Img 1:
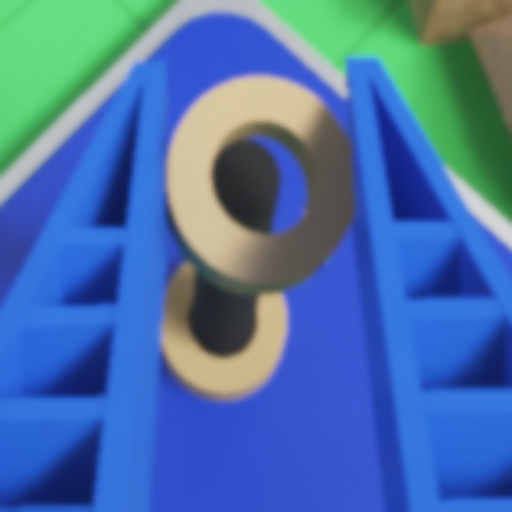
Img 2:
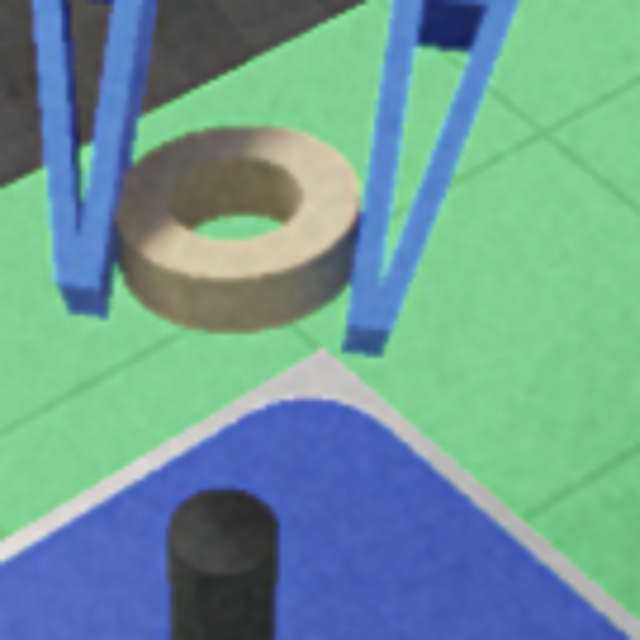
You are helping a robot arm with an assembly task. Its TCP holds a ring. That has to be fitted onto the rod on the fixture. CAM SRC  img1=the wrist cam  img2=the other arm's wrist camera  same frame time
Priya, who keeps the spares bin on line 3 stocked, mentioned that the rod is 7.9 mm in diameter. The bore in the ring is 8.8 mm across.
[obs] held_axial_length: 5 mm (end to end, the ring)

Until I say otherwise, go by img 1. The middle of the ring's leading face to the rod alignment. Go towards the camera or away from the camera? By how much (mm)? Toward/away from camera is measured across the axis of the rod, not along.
Away, 7 mm
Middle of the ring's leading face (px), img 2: [239, 258]
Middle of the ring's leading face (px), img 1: [255, 191]

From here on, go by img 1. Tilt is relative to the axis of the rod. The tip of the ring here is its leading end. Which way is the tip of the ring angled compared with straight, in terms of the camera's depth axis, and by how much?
Away from the camera, 4°

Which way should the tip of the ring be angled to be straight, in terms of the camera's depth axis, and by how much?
Toward the camera, 4°
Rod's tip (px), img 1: [241, 178]

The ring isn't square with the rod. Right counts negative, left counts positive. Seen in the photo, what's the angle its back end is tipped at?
-6°

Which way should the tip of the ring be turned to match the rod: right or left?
Right
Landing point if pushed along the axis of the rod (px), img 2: [235, 448]
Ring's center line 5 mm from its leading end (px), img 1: [263, 175]
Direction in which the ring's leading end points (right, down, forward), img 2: [0.07, 0.69, 0.72]
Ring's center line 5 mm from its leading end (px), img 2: [235, 198]
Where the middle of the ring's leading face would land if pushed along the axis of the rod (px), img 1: [244, 261]

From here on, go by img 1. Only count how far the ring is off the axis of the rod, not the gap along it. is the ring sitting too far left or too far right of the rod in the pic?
too far right

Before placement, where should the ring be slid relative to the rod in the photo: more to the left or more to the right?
It should be slid more to the left.
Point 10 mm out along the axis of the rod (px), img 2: [225, 435]
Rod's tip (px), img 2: [223, 529]

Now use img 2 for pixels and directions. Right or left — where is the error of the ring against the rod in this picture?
Right
